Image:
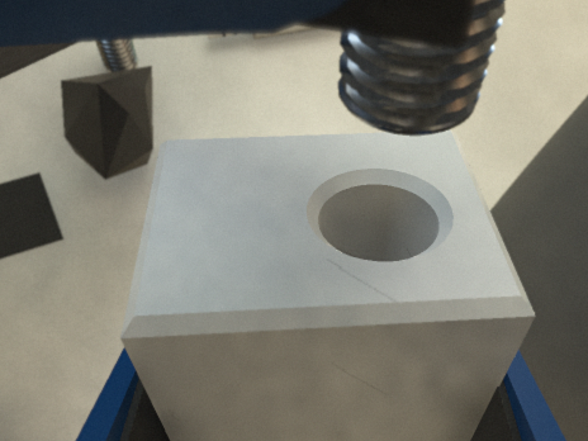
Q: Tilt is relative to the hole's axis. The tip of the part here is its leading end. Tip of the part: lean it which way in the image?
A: Right
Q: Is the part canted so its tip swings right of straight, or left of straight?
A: Left
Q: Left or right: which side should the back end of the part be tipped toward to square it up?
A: Left
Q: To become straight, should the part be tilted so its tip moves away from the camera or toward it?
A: It should be tilted so its tip moves toward the camera.
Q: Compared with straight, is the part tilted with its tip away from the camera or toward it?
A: It's tilted with its tip away from the camera.
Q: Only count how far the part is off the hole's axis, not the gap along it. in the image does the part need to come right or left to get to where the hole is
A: left
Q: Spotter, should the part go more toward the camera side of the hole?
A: No
